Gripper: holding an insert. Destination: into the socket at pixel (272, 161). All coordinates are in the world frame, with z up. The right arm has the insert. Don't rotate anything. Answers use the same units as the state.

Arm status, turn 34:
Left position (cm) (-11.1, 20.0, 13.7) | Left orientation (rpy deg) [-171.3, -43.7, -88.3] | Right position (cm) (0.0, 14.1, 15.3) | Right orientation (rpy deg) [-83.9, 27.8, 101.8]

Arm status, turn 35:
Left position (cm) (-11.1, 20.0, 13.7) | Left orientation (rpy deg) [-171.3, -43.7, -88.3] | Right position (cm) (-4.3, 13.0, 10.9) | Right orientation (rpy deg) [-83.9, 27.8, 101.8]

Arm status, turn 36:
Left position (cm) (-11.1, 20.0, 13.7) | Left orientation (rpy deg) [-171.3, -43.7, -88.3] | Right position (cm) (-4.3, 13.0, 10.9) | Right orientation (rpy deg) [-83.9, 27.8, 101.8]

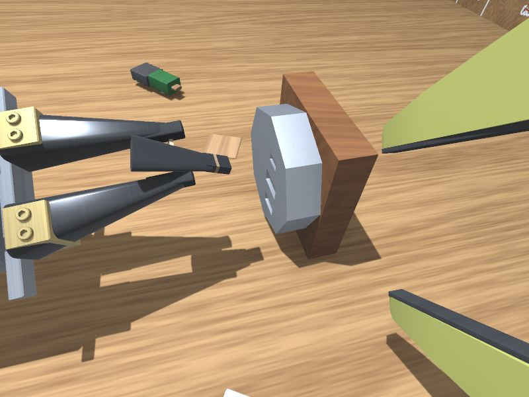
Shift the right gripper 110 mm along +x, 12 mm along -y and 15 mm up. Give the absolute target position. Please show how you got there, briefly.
Now at (-4.3, 13.0, 10.9)
Move by (11.0, -1.2, 1.5)
x: -4.3 + 11.0 = 6.7
y: 13.0 - 1.2 = 11.8
z: 10.9 + 1.5 = 12.4
Answer: (6.7, 11.8, 12.4)
